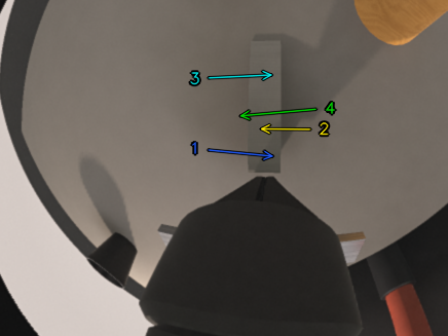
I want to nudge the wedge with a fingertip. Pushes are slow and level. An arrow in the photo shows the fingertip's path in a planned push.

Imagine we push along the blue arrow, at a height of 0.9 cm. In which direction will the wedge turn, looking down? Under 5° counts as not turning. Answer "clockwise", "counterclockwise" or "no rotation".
counterclockwise
